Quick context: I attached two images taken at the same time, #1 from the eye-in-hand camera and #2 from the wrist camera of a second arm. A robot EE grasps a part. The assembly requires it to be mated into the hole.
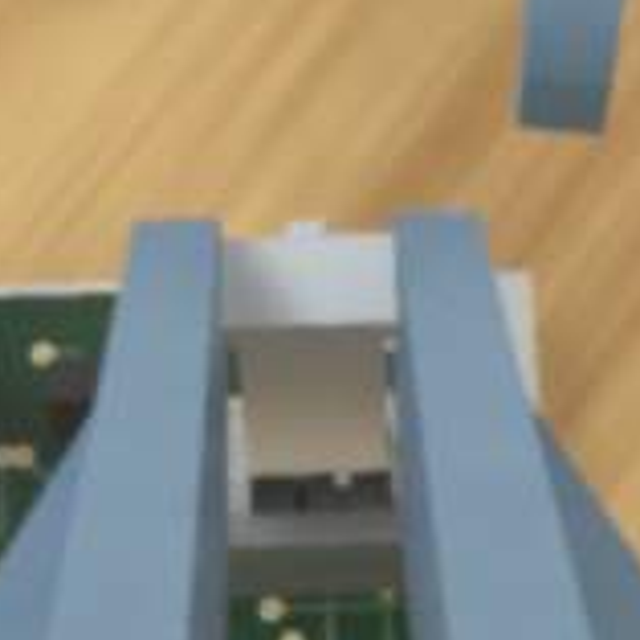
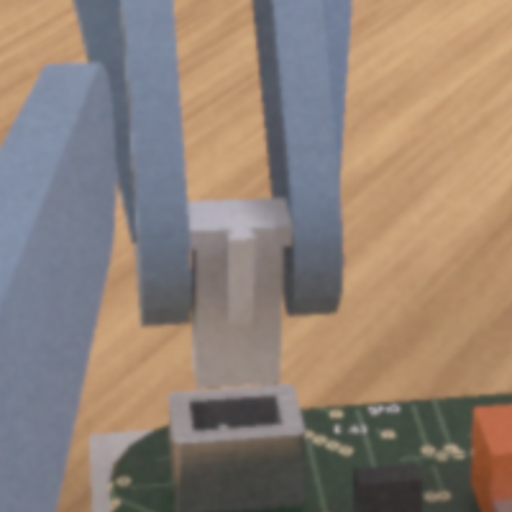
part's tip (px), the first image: (318, 436)
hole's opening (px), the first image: (320, 469)
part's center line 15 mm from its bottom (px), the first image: (310, 302)
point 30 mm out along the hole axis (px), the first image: (315, 223)
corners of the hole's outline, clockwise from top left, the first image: (247, 428), (391, 424), (395, 510), (249, 514)
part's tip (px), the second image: (235, 373)
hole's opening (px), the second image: (235, 412)
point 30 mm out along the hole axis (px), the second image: (230, 127)
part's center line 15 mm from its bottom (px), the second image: (237, 236)
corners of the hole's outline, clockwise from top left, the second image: (188, 401), (276, 394), (282, 424), (192, 431)
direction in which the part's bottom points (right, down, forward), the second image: [-0.04, 0.91, 0.42]
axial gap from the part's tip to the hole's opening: 4.4 mm
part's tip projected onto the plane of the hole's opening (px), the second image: (236, 413)
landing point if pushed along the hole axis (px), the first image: (319, 468)
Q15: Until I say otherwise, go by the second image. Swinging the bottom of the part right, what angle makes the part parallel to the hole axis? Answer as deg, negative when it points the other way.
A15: +1
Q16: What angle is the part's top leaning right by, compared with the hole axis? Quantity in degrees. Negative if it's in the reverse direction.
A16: +1
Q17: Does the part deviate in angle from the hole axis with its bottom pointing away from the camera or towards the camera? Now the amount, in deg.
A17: away, 3 deg
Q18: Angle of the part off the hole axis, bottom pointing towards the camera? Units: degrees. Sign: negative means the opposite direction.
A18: -3
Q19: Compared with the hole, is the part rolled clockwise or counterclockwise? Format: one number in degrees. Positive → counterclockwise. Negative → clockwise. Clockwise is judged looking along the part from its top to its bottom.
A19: 0
